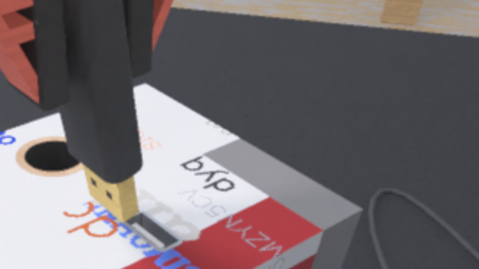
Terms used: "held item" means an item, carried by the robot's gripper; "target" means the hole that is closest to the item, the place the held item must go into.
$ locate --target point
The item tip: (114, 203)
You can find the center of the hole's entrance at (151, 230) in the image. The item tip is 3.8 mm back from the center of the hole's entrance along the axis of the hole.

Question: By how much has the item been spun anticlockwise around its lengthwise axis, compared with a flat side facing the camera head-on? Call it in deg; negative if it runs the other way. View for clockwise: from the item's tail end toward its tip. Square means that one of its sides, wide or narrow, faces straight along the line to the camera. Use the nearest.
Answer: 29.6

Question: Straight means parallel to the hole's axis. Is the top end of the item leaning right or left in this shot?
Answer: Left.

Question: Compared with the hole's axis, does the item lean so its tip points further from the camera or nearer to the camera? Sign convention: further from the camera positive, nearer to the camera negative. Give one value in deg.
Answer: 9.8

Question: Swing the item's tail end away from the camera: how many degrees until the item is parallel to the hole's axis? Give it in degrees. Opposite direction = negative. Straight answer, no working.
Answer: 9.8

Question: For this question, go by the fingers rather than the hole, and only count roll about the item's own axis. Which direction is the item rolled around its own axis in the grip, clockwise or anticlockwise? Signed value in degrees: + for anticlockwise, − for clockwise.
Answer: 0.0

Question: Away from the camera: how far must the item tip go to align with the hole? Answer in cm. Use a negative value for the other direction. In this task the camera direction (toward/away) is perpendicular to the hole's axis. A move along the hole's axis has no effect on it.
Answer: -0.36

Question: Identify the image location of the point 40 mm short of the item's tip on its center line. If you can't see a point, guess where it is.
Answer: (78, 16)

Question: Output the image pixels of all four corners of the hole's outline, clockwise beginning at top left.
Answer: (123, 220), (141, 212), (179, 240), (161, 249)

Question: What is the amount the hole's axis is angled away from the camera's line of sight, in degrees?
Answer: 53.6°

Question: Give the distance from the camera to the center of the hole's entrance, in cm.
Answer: 13.5 cm

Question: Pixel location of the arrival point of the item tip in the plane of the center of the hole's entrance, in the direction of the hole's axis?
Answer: (113, 218)

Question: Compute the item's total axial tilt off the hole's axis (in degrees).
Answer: 13.1°
